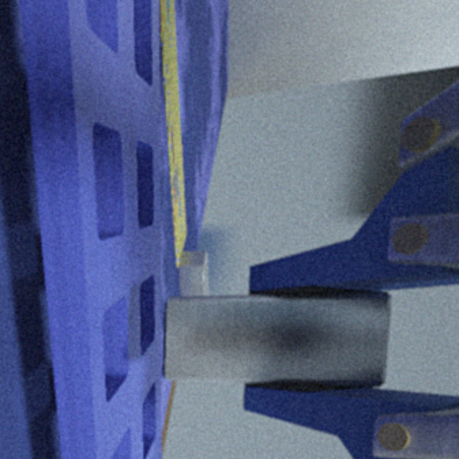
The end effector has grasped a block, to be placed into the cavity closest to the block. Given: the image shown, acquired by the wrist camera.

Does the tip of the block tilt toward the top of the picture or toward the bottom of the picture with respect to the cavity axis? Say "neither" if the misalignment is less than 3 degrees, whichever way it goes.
neither
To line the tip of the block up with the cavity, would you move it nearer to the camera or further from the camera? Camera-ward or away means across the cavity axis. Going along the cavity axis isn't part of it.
Nearer
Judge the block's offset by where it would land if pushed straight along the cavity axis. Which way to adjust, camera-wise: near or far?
Near.
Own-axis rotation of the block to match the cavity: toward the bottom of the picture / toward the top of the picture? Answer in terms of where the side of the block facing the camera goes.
Down
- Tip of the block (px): (168, 338)
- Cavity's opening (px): (116, 347)
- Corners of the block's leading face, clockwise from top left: (164, 300), (174, 305), (172, 372), (162, 376)
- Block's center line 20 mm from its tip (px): (257, 339)
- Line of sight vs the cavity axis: 74.7 degrees
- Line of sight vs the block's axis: 82.1 degrees
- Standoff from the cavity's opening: 10.3 mm
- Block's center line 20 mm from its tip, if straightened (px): (257, 340)
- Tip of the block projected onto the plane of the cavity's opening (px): (126, 337)
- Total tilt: 1.7 degrees
